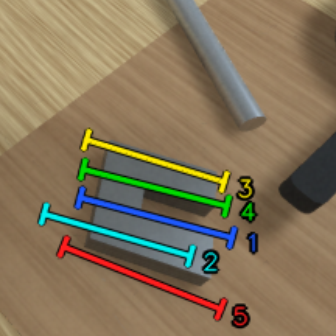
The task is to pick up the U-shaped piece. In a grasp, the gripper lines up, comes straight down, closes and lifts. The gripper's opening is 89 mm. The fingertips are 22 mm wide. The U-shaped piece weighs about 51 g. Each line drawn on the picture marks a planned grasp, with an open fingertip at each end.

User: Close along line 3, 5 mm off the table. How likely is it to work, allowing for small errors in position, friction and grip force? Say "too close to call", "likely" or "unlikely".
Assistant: likely
